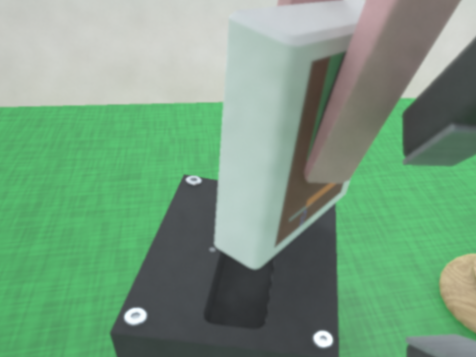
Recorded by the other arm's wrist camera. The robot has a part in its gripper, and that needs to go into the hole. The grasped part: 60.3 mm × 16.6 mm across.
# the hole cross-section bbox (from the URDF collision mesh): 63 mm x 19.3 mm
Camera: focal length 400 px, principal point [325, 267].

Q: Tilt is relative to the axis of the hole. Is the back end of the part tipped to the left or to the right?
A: right
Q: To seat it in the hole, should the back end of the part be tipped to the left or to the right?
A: left
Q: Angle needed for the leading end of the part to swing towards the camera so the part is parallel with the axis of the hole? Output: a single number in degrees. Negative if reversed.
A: -1
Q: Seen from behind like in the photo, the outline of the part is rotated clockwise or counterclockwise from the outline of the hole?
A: clockwise
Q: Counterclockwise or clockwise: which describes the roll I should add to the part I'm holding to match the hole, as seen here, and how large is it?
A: Counterclockwise, 30°.
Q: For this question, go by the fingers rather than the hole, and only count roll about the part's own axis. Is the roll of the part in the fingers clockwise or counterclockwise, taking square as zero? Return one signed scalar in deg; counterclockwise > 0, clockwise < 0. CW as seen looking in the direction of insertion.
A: 31
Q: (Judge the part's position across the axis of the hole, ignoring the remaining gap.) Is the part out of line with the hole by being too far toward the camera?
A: No
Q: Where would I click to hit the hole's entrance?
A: [247, 255]
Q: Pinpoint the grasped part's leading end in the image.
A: [288, 217]
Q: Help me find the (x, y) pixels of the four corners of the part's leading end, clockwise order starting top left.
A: [217, 247], [313, 179], [342, 194], [254, 269]
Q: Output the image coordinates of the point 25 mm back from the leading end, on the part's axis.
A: [302, 153]
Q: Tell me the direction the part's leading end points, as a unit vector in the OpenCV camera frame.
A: [-0.23, 0.70, 0.67]
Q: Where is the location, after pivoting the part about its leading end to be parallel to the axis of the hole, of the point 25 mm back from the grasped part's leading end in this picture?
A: [299, 153]
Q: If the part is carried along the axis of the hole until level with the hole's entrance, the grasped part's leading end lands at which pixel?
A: [283, 248]
